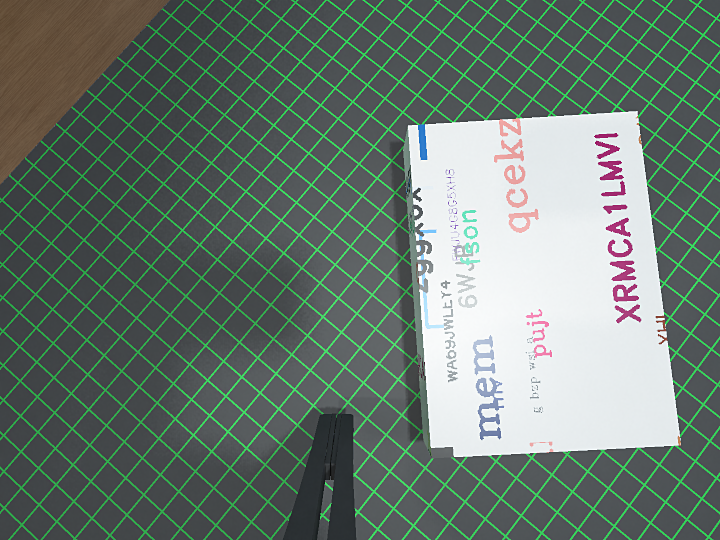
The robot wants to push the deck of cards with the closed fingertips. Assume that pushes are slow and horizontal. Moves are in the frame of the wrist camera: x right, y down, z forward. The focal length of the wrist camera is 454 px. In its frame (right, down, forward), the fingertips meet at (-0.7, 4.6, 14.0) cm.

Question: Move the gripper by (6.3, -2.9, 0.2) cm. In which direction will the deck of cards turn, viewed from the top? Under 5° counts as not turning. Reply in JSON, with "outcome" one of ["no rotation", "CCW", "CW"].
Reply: {"outcome": "CCW"}

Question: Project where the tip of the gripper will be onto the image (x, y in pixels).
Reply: (537, 325)

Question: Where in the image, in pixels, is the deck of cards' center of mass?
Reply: (526, 281)

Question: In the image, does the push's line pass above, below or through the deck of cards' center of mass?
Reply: Below it

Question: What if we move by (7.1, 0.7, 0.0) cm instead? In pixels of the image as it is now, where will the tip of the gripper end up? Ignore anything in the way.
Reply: (566, 443)

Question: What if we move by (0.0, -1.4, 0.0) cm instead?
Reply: (337, 375)
